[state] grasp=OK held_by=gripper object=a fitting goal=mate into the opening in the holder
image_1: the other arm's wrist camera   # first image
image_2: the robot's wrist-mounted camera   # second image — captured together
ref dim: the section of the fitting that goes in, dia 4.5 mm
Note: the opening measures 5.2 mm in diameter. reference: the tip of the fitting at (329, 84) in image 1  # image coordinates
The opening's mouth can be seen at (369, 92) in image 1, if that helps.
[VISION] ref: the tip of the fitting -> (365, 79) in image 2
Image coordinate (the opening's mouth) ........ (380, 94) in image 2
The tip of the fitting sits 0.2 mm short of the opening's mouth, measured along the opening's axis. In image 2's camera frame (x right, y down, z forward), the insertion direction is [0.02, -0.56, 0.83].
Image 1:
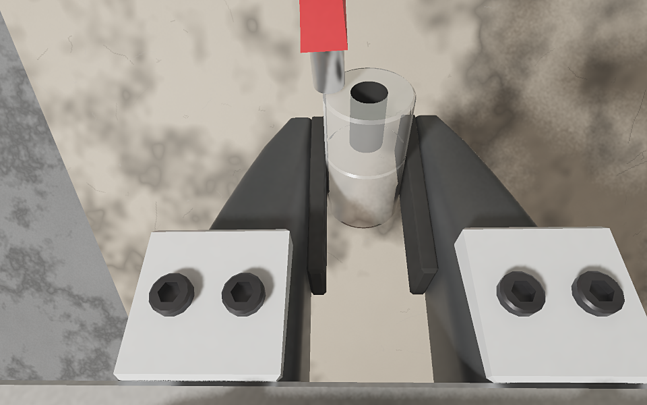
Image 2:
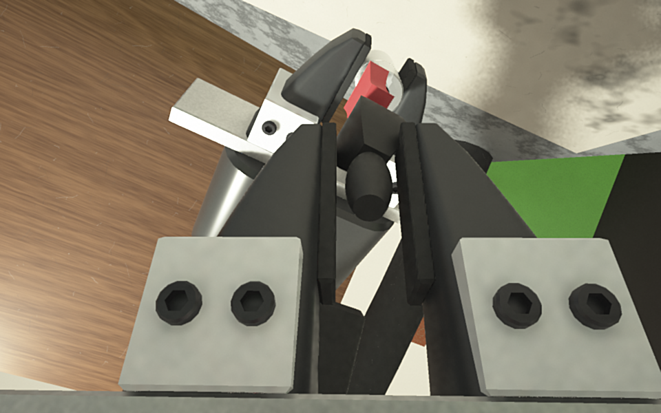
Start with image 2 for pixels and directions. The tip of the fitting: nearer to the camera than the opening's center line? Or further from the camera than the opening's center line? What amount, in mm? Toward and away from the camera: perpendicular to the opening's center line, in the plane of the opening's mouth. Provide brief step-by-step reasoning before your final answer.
Image 2: leading end at (365, 79), opening at (380, 94)
Image 1: leading end at (329, 84), opening at (369, 92)
Let g be the gap along the axis, d the offset away from image 2's camera, and s the offset to the right in image 2
s ≈ -3.0 mm
In image 2 it looks -4.7 mm out along the axis: 0.32 g + 0.95 d + 0.04 s = -4.7
In image 1 it looks 0.8 mm out along the axis: 0.82 g - 0.38 d + 0.43 s = 0.8
Solving: g = 0.3 mm, d = -4.9 mm
So: Nearer, 4.9 mm
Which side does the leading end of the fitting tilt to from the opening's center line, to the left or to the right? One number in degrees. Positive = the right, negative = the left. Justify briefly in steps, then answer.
Leading end at (365, 79)
50 mm back along its center line: (368, 170)
If it were straight, that would be at (381, 170)
The difference has a component of 12.5 px to the left
At about 6.24 px/mm, that's 12.5 / 6.24 = 2.0 mm
Its back end leans asin(2.0 / 50) = 2° that way, so its leading end points to the right
So: +2
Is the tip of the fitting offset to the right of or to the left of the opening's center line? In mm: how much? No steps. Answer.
Left, 3.0 mm
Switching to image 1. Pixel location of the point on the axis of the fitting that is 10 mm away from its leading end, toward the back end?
(324, 13)
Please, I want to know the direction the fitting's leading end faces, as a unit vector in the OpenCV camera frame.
[0.07, 0.61, 0.79]
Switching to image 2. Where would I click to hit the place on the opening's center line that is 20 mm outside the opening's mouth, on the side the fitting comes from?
(387, 122)
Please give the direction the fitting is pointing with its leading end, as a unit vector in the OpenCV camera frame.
[0.06, -0.56, 0.83]
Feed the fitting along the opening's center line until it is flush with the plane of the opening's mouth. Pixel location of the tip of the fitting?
(365, 79)
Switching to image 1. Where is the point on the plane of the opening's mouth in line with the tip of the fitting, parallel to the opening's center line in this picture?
(329, 85)
